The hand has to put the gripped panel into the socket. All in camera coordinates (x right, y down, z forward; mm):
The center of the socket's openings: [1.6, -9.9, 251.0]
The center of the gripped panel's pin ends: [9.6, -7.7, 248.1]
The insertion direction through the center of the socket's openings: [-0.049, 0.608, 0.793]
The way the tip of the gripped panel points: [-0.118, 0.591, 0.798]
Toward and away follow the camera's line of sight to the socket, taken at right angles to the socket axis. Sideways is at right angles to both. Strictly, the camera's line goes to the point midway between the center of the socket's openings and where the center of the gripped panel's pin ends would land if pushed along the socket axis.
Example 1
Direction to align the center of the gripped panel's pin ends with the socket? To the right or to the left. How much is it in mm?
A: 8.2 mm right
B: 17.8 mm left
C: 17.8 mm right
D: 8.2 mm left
D
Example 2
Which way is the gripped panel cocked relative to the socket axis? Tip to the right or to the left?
left
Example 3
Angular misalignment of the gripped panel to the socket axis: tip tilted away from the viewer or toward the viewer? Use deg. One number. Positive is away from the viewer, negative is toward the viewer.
+1
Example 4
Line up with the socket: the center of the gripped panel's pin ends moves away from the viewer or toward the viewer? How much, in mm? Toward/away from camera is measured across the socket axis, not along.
2.7 mm away
